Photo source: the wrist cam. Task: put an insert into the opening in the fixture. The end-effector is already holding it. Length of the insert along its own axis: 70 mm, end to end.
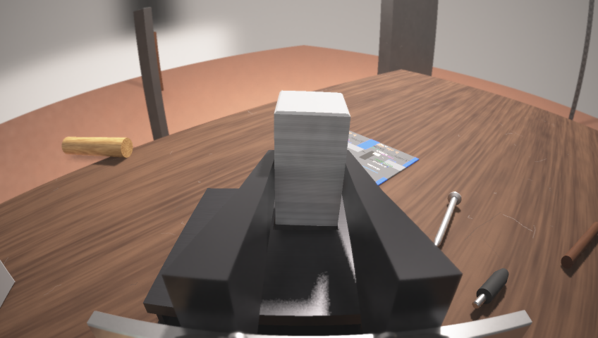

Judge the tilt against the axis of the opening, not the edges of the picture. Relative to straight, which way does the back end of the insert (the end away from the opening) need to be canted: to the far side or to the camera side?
Far side

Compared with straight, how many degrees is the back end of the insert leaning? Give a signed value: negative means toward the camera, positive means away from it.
-7.7°

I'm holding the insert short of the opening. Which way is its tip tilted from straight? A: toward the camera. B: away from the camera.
B

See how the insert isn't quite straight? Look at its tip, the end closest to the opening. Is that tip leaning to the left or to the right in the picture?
Left
